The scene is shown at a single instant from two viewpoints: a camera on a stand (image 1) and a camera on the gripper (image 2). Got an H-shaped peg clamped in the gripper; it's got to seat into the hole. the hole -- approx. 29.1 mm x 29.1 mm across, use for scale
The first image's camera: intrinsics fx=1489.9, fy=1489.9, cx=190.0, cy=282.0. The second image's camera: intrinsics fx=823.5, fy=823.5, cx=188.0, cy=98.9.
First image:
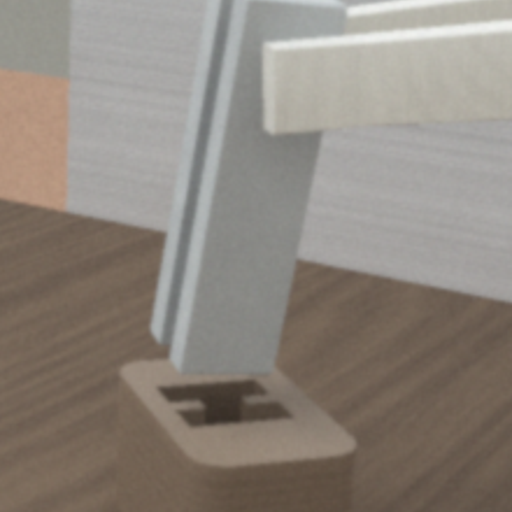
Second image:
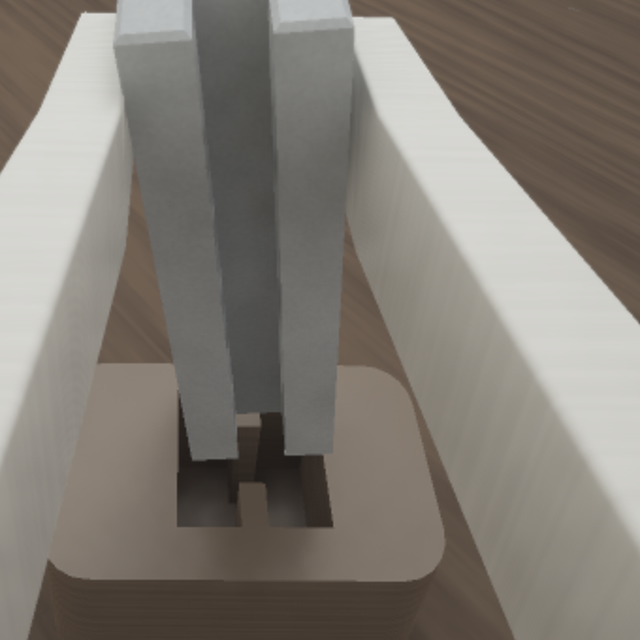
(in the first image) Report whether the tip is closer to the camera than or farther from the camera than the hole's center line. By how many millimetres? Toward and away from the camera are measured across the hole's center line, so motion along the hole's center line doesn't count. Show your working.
The first image: tip at x=209, y=354, hole at x=223, y=402
The second image: tip at x=257, y=394, hole at x=250, y=453
Let g be the gap along the axis, d the offset away from the first image's camera, and s the offset to the right in the first image
s ≈ -4.3 mm
In the first image it looks 12.2 mm out along the axis: 0.93 g + 0.37 d = 12.2
In the second image it looks 0.0 mm across the axis (right is positive): 0.98 d - 0.19 s = 0.0
Solving: g = 13.4 mm, d = -0.8 mm
=> closer, 0.8 mm
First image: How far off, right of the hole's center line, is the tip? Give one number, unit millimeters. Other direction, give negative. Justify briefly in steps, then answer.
Tip at x=209, y=354, hole at x=223, y=402
Gap along the axis ≈ 13.5 mm
Pushed straight in, it lands at x=207, y=402
Its miss has a component of 16.3 px left
Scale that way ≈ 3.76 px/mm
Offset = 16.3 / 3.76 = 4.3 mm
=> -4.3
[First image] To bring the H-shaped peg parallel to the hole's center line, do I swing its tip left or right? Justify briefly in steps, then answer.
Tip at x=209, y=354
50 mm back along its center line: x=244, y=175
If it were straight, that would be at x=219, y=168
The difference has a component of 24.9 px right
At about 3.97 px/mm, that's 24.9 / 3.97 = 6.3 mm
Its top leans asin(6.3 / 50) = 7° that way, so its tip points left
=> right
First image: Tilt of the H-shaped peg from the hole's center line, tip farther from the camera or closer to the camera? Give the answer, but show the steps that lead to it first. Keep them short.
If it were straight, the H-shaped peg would be seen about 70° from end-on
It's seen about 66° from end-on
Its top leans 70 - 66 = 4° closer to the camera, so its tip points farther from the camera
=> farther
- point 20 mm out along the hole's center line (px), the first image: x=227, y=331
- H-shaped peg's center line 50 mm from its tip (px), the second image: x=245, y=228
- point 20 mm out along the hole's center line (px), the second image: x=257, y=393
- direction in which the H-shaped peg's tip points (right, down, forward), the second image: [0.09, 0.75, 0.66]
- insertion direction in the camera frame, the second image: [-0.02, 0.81, 0.59]
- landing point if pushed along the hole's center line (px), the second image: x=252, y=433
